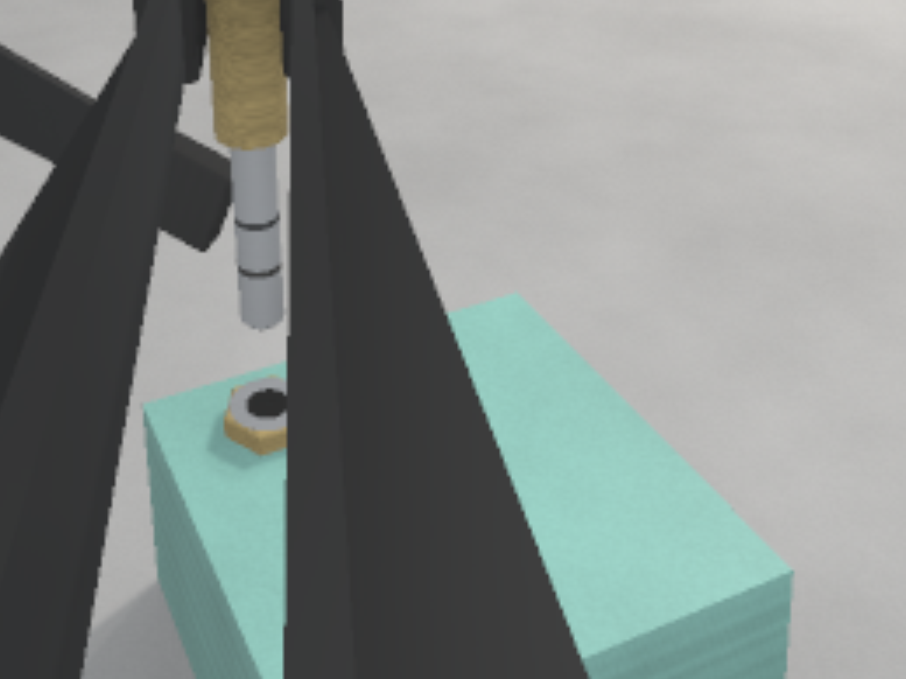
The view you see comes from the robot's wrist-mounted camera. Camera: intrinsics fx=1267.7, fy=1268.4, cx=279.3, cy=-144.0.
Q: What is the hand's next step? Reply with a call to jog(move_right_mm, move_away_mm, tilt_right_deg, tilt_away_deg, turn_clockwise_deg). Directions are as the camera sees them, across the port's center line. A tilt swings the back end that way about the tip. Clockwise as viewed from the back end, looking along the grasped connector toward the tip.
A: jog(0.0, 1.2, 0, 0, 0)
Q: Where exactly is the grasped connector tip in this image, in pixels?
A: (262, 320)
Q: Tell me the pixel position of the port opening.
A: (267, 403)
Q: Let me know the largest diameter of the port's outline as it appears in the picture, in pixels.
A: 44
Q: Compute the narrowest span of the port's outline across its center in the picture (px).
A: 30
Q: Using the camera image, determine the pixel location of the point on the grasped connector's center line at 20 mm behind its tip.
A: (255, 196)
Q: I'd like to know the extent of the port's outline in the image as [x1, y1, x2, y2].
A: [245, 389, 289, 419]
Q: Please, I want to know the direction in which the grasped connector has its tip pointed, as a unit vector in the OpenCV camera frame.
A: [0.05, 0.96, 0.26]
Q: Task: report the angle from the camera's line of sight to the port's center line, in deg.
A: 51
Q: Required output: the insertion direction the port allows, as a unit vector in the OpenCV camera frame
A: [0.05, 0.96, 0.26]
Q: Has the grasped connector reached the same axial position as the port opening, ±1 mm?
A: no
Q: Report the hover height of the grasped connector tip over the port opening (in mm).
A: 15.1
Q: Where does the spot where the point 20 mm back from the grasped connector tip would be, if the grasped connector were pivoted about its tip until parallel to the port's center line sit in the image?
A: (255, 196)
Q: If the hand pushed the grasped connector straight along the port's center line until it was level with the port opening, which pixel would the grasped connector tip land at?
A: (267, 409)
